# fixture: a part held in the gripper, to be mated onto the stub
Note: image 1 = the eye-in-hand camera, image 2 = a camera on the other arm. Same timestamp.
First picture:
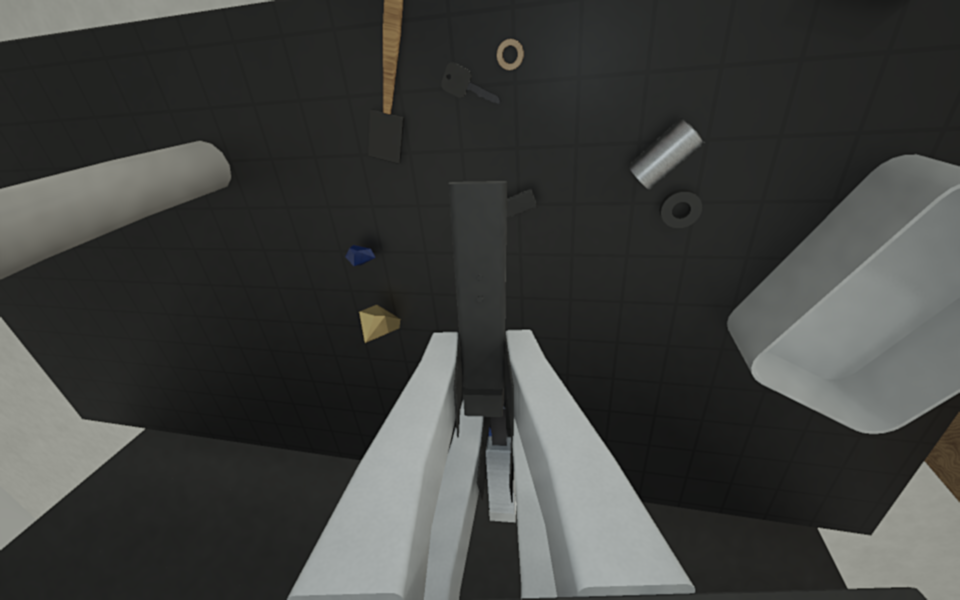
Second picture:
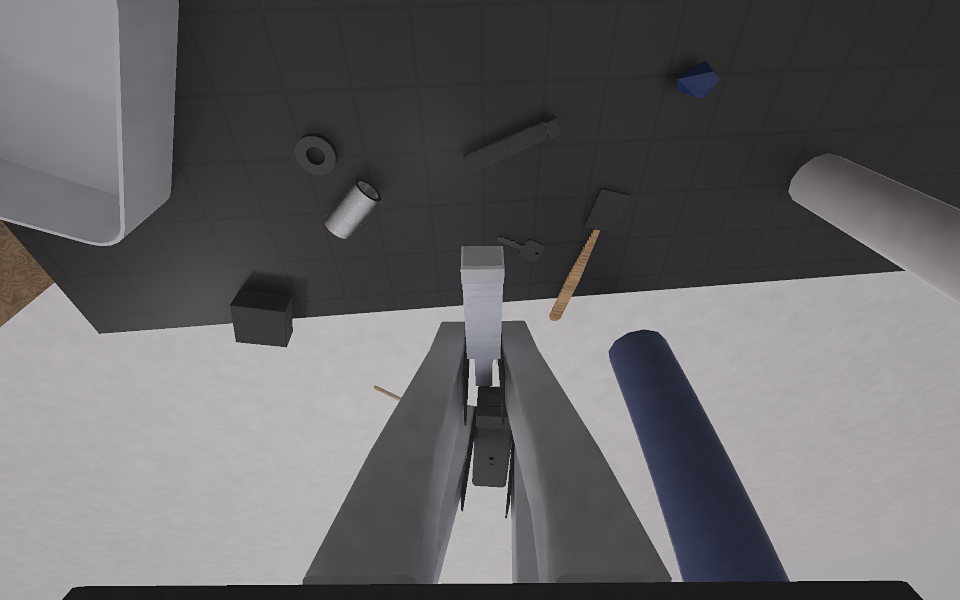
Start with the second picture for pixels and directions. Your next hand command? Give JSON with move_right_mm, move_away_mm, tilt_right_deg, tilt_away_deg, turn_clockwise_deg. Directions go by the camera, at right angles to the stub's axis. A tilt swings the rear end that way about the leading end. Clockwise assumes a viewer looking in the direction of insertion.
{"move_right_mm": -4.5, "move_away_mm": 5.7, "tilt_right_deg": 2, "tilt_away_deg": 0, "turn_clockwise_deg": 3}
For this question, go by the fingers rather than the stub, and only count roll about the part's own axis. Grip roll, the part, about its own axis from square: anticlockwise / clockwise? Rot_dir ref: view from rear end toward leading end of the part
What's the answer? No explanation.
Clockwise
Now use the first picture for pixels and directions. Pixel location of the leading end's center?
(484, 406)
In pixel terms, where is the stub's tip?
(497, 403)
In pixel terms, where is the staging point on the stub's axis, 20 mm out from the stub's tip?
(495, 357)
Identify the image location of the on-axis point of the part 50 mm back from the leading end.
(480, 275)
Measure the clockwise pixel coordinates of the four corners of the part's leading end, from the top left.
(467, 396), (503, 396), (502, 417), (463, 416)
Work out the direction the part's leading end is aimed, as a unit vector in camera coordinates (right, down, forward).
[0.03, 0.92, 0.39]
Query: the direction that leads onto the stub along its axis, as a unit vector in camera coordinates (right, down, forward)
[0.06, 0.92, 0.39]
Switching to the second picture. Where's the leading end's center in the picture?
(496, 400)
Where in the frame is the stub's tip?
(483, 381)
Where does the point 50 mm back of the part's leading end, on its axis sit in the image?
(491, 458)
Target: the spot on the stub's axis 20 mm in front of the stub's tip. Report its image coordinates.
(484, 409)
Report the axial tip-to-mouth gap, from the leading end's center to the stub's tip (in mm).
3.0 mm
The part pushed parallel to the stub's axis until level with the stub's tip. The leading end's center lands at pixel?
(496, 396)
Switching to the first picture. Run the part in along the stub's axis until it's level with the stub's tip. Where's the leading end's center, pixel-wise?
(484, 413)
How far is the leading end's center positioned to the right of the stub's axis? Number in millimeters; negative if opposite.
-5.1
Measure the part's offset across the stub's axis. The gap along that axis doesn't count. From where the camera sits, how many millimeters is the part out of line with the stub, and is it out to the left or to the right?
5.1 mm, to the left
